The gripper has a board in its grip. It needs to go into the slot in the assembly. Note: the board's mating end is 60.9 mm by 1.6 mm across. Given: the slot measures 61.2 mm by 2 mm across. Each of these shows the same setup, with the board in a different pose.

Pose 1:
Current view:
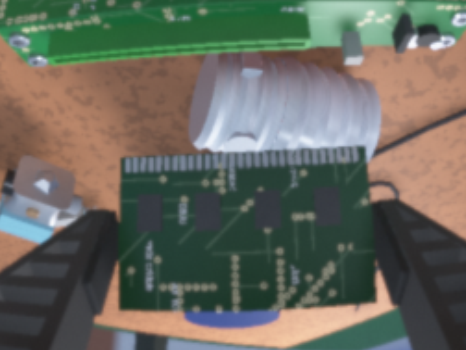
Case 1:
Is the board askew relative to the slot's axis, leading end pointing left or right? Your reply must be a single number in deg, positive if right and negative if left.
0

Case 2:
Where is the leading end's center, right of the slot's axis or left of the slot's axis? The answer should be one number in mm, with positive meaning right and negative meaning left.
16

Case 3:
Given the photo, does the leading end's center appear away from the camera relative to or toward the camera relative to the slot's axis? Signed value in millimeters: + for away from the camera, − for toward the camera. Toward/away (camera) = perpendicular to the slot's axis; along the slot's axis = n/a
12

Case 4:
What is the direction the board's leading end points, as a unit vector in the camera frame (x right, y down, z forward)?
[-0.02, -0.96, 0.29]

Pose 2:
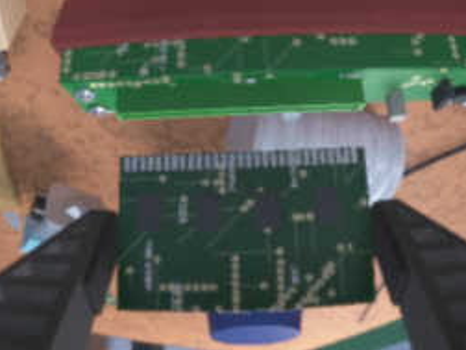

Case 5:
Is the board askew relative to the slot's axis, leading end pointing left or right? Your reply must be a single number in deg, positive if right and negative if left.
0

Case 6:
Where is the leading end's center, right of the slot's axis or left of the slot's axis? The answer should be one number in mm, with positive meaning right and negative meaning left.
0

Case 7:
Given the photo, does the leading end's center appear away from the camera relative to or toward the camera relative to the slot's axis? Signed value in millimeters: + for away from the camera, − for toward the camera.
0

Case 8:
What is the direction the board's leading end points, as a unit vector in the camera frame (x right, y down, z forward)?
[-0.02, -0.95, 0.31]

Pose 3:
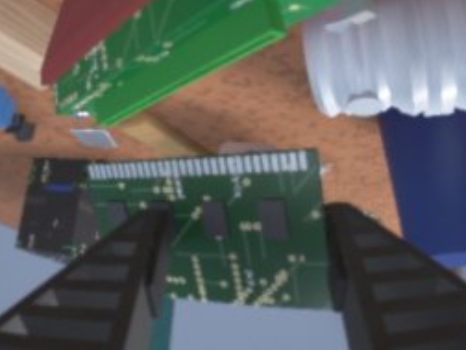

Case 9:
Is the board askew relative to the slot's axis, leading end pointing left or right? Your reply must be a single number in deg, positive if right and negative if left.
-2

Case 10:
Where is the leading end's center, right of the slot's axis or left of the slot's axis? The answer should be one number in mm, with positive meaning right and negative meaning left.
0

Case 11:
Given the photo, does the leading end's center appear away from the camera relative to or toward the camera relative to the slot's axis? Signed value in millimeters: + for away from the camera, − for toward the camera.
4

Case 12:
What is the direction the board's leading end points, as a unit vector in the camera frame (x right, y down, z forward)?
[-0.18, -0.97, -0.19]

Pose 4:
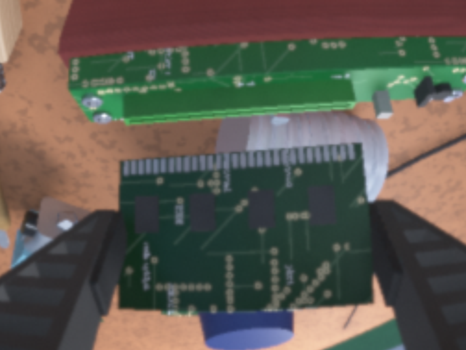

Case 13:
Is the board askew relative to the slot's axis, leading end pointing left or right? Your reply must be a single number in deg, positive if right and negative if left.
3

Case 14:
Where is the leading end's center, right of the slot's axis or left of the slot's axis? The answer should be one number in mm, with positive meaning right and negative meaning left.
-2

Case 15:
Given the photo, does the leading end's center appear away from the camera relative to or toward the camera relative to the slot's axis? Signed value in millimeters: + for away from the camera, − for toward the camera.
-7

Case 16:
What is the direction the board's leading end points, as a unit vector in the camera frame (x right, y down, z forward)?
[-0.02, -0.95, 0.31]

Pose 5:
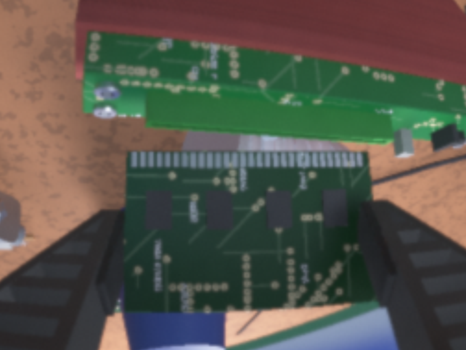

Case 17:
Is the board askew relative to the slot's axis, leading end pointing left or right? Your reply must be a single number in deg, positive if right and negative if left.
0

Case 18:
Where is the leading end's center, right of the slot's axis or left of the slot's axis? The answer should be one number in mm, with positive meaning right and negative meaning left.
-7

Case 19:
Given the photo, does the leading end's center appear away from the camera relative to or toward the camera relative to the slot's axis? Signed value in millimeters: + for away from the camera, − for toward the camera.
5

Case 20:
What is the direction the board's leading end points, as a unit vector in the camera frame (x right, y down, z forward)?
[-0.02, -0.95, 0.31]

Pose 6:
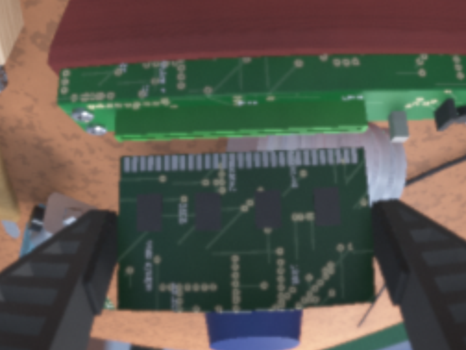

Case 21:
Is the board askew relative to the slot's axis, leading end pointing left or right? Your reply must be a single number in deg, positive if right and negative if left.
0

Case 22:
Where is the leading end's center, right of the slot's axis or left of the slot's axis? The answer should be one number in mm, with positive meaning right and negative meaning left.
0

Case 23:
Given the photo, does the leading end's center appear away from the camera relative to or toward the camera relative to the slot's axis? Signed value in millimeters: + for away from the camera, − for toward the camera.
0

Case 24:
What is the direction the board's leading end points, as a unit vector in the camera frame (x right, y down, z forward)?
[-0.02, -0.95, 0.31]

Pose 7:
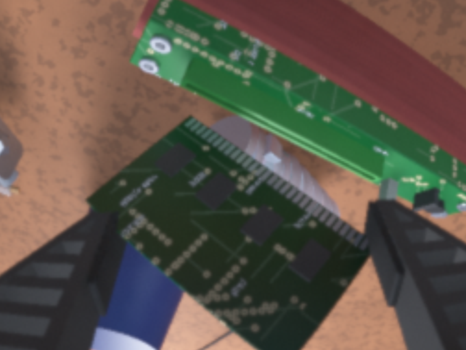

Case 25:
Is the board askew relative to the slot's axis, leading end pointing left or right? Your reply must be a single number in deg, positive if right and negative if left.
24

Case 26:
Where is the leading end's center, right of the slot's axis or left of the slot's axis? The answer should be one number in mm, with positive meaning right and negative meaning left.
0

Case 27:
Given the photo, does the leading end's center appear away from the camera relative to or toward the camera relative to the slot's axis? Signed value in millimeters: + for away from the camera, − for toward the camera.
0

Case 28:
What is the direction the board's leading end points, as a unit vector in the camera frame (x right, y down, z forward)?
[0.66, -0.57, 0.50]

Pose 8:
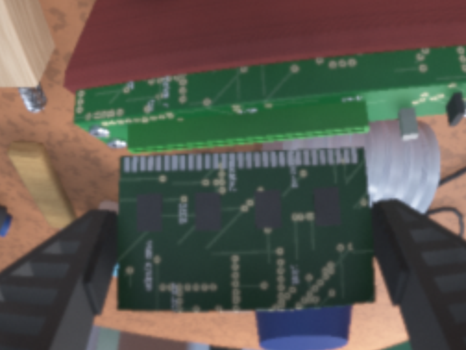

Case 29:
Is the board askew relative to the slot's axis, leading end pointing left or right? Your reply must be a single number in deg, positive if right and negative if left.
0

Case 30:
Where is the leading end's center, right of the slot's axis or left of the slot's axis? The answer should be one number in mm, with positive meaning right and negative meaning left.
-1

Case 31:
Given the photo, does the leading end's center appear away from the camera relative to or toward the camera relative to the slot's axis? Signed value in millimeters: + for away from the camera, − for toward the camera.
-4

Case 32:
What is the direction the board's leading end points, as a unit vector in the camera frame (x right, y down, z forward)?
[-0.02, -0.95, 0.31]
